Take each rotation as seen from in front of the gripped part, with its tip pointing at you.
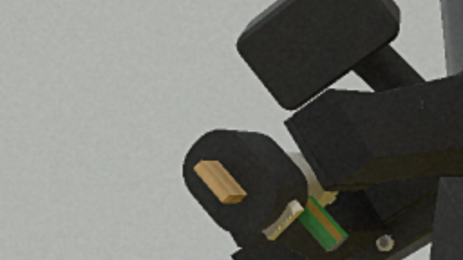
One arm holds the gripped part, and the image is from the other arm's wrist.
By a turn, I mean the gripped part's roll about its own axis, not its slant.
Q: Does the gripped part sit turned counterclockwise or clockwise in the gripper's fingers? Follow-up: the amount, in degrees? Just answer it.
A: 11 degrees counterclockwise
